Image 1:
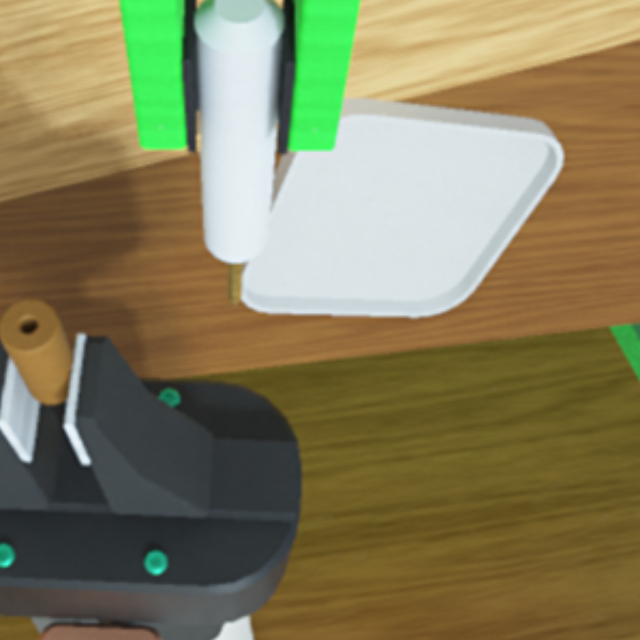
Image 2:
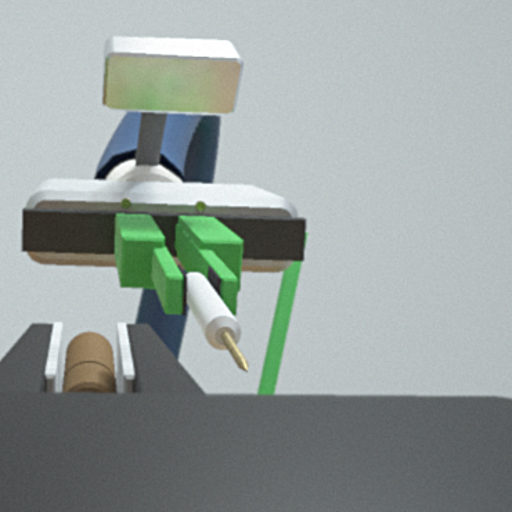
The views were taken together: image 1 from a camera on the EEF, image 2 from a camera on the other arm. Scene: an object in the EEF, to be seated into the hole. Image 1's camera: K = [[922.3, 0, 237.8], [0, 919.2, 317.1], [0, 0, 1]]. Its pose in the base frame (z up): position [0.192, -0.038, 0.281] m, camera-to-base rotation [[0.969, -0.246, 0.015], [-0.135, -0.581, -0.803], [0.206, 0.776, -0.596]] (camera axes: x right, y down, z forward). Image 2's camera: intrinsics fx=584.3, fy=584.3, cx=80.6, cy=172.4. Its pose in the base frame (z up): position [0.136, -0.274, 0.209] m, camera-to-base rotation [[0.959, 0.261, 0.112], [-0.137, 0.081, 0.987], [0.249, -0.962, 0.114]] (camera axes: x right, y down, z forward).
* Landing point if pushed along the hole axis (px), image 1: (234, 310)
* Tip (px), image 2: (247, 371)
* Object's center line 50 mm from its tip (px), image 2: (201, 298)
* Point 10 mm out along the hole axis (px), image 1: (15, 296)
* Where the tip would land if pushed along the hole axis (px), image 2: (249, 374)
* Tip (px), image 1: (234, 305)
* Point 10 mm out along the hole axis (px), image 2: (89, 336)
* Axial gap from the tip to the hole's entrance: 2 mm
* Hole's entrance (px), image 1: (28, 324)
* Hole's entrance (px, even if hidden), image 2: (89, 354)
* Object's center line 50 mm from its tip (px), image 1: (238, 104)

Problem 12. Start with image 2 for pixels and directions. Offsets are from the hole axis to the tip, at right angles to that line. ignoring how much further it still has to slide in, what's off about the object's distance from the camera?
it's too far

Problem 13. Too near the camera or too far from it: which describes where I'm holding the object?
Too far from it.

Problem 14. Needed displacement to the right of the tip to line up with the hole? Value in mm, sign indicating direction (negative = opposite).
-30

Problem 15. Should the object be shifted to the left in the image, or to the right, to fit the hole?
It should be shifted to the left.
